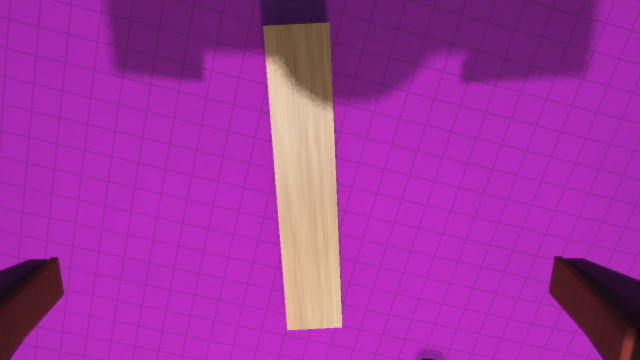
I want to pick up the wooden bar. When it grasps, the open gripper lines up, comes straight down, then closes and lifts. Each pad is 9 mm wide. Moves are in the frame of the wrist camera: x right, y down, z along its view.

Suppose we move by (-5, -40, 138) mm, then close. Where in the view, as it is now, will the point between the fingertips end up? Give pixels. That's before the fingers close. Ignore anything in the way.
(305, 141)

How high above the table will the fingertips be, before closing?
18 mm

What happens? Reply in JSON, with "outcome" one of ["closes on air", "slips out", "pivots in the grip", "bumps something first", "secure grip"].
{"outcome": "closes on air"}
